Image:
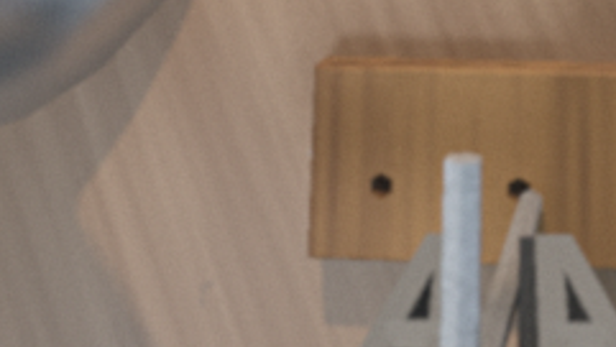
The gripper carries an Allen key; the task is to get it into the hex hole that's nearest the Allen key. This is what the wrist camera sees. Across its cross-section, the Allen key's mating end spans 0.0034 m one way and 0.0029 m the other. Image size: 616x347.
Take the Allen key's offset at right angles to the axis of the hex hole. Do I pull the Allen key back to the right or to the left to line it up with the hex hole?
left

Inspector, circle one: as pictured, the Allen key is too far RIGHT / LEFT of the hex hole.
Right

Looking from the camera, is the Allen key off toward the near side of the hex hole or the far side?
Far side

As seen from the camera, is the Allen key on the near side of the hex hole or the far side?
far

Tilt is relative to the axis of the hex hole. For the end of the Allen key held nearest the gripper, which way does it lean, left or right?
left

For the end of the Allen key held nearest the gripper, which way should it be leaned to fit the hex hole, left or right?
right
